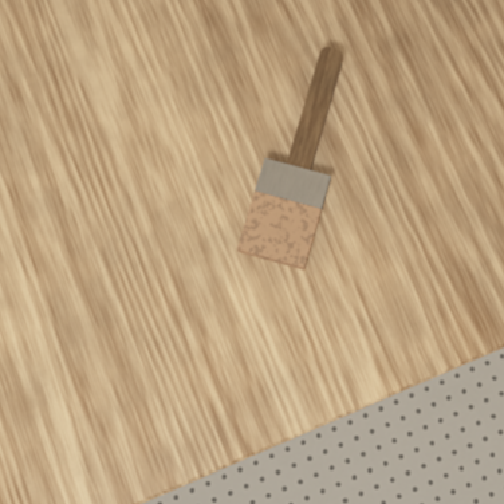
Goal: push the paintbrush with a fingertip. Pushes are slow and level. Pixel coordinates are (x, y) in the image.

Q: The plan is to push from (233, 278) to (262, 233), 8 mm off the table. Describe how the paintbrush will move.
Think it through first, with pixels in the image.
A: In the image, it goes mostly up.
The center of mass is at (296, 174).
The push's line passes through the center of mass.
Pushing up, through the center of mass, slides it with almost no turn.
Answer: It slides along with almost no turn.
